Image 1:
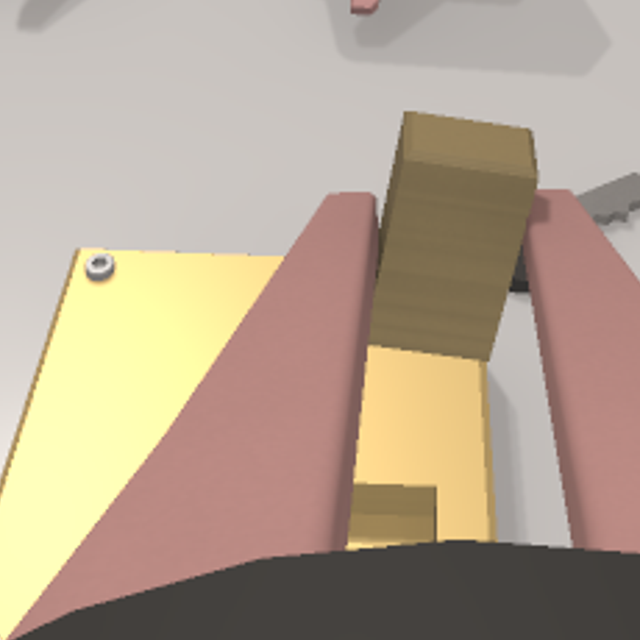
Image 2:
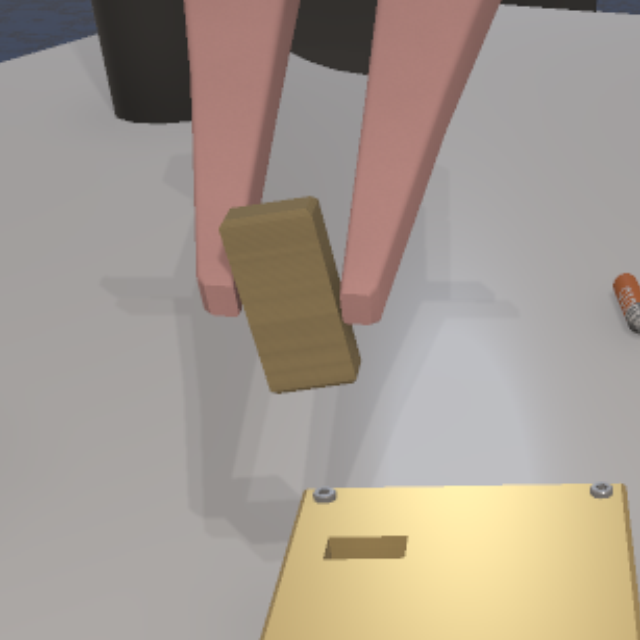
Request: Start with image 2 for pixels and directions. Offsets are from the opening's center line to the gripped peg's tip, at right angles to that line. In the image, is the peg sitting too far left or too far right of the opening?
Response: Left

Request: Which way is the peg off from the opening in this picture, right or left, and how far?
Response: Left, 4.5 mm

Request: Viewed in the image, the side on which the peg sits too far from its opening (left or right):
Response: Left

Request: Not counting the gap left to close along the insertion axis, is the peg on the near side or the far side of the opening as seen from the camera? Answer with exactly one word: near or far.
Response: far

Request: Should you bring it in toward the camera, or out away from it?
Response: In toward the camera

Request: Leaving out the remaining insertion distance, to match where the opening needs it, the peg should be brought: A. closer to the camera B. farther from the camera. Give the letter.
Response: A

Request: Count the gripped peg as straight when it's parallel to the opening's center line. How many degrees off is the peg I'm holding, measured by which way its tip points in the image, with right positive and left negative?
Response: 8°

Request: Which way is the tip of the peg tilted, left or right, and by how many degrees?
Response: Right, 8 degrees

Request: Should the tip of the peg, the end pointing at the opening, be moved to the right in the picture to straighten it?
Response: No
